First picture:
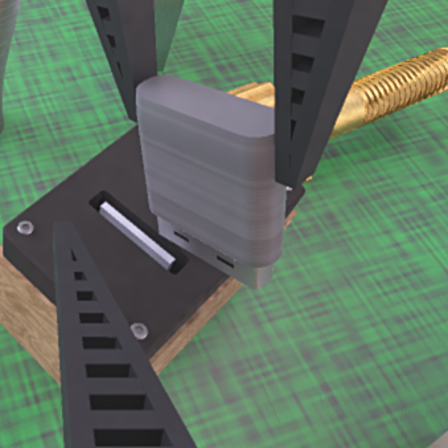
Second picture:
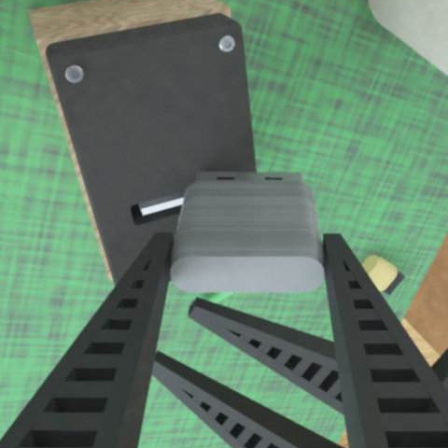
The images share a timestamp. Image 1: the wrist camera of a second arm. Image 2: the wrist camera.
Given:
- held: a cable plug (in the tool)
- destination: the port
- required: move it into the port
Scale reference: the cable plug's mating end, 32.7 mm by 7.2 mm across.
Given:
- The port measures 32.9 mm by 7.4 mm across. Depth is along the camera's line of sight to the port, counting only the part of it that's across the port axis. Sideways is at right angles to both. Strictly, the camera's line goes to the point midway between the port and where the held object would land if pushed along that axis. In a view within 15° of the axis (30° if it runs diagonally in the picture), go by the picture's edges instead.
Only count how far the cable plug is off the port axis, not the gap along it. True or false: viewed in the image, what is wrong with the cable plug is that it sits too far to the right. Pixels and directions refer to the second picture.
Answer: True
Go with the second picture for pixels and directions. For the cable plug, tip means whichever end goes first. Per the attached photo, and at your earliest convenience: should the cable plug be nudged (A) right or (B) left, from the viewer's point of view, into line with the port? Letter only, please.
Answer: B
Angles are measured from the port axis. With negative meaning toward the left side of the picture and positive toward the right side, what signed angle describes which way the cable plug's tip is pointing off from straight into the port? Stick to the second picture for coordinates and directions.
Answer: +20°
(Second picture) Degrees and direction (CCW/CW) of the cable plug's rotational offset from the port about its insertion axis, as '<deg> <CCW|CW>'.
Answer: 5 CW
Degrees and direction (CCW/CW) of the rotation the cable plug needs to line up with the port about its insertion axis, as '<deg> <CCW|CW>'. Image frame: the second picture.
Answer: 5 CCW
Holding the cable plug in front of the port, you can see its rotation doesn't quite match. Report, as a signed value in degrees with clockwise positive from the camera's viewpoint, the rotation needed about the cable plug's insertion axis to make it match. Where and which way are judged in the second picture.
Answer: -5 degrees
